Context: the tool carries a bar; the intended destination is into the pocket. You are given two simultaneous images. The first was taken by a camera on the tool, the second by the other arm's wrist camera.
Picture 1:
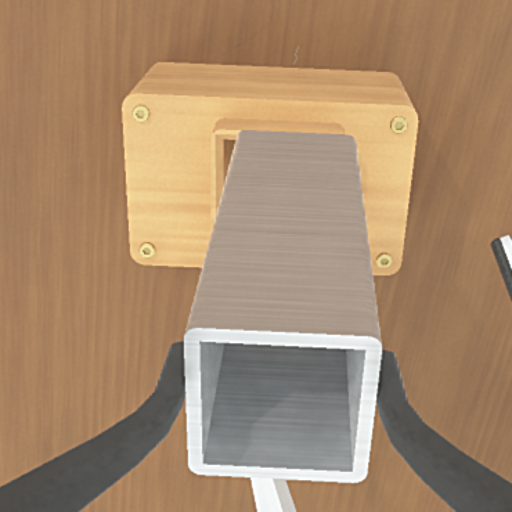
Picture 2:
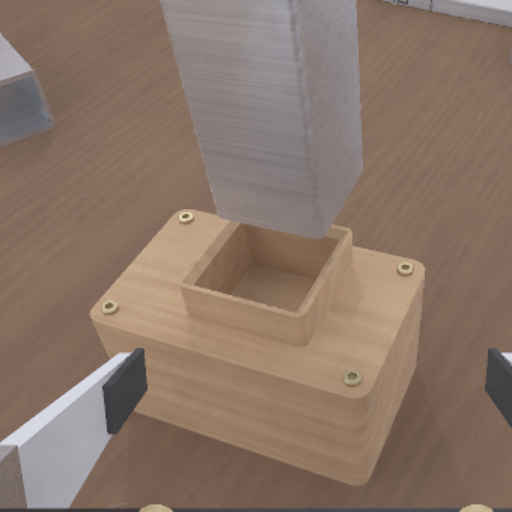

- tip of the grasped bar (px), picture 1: [294, 187]
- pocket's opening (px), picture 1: [276, 196]
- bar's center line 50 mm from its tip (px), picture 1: [287, 288]
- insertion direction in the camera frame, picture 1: [0.02, -0.45, 0.89]
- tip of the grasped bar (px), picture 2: [291, 191]
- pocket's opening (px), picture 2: [267, 256]
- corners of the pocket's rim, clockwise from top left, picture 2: [243, 212], [340, 234], [295, 307], [191, 279]
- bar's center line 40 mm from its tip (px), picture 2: [268, 38]
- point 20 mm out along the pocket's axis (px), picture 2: [258, 195]
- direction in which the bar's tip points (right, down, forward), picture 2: [0.09, 0.60, 0.79]
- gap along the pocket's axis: 16 mm
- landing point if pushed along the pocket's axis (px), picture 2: [296, 240]
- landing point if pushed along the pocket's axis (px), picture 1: [295, 167]
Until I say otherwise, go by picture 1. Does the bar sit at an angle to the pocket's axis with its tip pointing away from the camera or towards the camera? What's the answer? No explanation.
towards
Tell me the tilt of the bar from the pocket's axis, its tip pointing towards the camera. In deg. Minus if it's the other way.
3
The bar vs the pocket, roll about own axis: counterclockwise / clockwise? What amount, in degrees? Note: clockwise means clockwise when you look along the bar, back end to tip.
0 degrees
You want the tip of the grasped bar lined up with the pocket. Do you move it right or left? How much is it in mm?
left, 5 mm
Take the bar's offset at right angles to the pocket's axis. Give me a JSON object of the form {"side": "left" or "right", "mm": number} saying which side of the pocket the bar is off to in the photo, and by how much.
{"side": "right", "mm": 5}
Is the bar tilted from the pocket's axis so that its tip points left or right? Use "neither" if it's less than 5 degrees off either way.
neither
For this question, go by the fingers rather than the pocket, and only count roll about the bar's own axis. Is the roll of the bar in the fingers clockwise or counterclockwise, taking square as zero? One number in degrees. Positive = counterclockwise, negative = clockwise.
0
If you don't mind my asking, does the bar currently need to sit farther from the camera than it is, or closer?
farther
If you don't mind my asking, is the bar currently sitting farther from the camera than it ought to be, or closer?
closer
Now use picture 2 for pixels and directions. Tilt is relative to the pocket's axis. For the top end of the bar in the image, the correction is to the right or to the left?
right
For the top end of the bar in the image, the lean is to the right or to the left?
left
